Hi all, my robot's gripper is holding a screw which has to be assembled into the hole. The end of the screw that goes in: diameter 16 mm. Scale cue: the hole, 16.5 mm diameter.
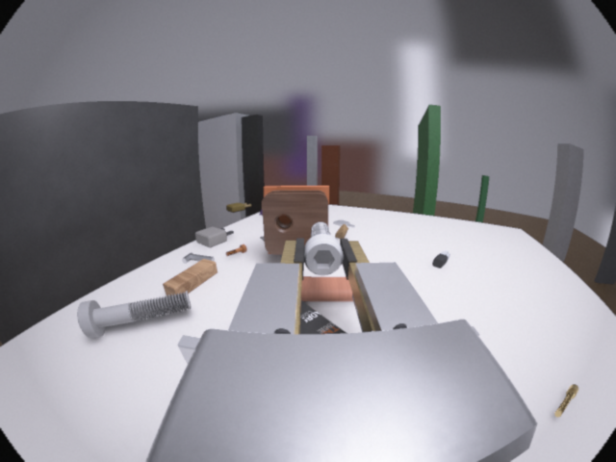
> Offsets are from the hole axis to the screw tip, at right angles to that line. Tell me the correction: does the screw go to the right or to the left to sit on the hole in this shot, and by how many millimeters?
To the left, 35 millimeters
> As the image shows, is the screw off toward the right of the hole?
Yes
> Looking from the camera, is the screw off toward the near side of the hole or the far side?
Near side
